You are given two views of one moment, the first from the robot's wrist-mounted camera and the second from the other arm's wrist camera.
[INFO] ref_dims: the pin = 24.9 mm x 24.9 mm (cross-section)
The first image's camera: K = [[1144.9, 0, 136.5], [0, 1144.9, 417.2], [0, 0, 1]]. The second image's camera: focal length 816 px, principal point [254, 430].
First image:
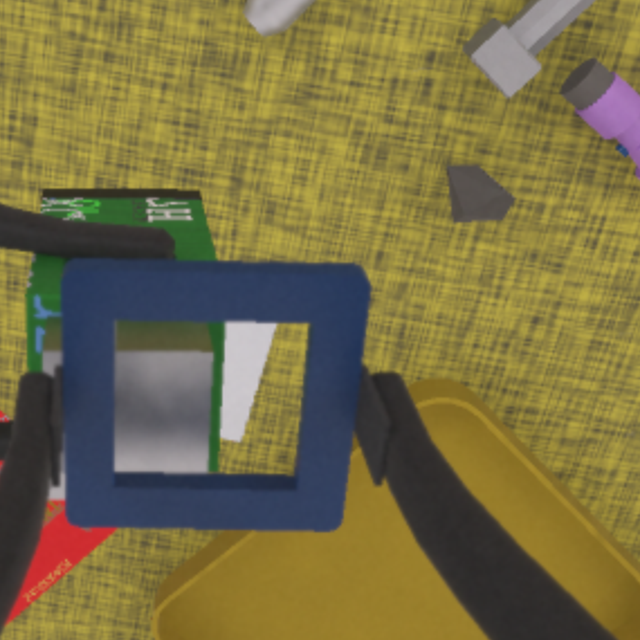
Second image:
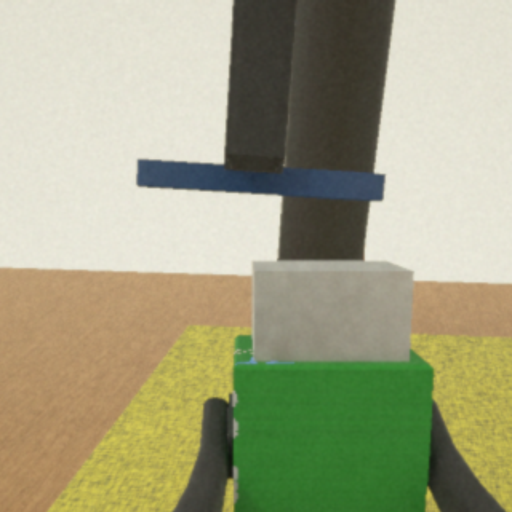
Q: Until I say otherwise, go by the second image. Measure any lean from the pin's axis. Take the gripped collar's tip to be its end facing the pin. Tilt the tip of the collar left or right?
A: Right
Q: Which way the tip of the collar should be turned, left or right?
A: It should be turned to the right.
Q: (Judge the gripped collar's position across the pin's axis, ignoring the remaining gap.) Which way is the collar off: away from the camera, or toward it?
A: away
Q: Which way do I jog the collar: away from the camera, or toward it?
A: toward
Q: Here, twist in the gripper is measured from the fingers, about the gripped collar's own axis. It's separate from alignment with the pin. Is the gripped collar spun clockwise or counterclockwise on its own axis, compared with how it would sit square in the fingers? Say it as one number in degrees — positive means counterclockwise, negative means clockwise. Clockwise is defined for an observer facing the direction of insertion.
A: 0
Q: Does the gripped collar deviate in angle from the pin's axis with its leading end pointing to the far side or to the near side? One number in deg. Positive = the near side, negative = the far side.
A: -2
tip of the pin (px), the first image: [127, 428]
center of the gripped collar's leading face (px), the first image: [208, 393]
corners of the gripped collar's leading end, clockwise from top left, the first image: [62, 257], [367, 262], [337, 515], [67, 510]
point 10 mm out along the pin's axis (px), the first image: [128, 459]
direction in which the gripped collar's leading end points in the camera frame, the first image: [0.01, -0.49, 0.87]
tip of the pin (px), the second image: [326, 265]
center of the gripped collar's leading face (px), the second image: [258, 192]
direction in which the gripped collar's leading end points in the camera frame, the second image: [-0.06, 0.95, 0.30]
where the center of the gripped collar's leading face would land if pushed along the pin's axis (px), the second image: [258, 261]
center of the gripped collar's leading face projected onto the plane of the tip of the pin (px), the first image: [201, 358]
